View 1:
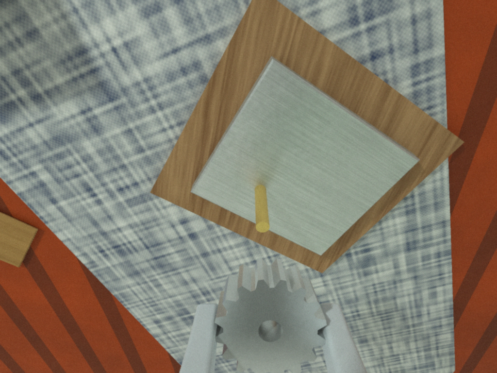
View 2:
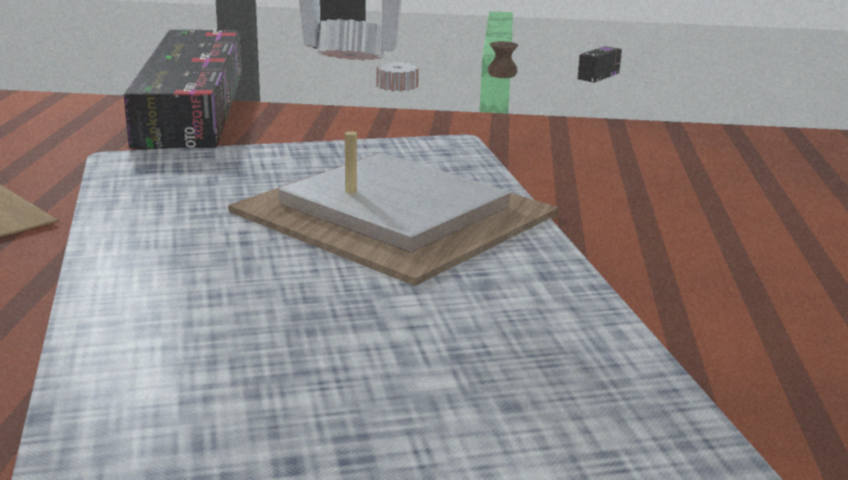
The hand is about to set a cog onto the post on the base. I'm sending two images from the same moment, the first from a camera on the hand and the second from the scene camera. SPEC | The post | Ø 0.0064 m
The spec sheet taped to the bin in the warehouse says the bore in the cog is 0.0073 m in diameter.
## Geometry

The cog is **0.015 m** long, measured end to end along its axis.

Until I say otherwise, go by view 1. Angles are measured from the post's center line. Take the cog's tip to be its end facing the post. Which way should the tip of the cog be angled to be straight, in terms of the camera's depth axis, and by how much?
Toward the camera, 21.7°

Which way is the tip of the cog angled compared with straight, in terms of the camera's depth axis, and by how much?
Away from the camera, 21.7°
